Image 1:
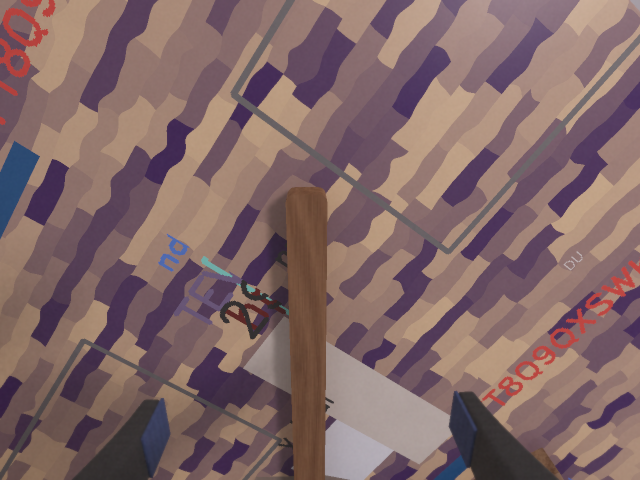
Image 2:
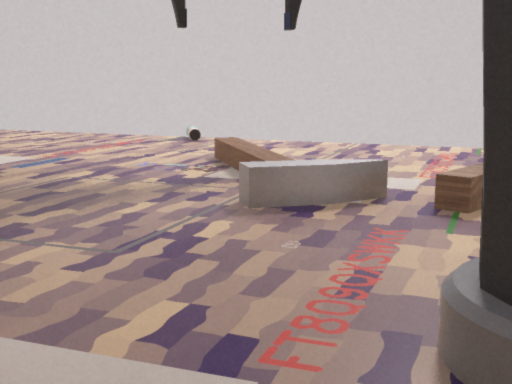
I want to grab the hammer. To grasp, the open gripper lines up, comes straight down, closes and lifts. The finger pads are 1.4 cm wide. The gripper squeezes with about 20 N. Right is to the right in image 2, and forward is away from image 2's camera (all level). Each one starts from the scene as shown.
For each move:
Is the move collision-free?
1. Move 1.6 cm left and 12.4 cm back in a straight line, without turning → Yes
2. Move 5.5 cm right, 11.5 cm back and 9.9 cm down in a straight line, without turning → Yes
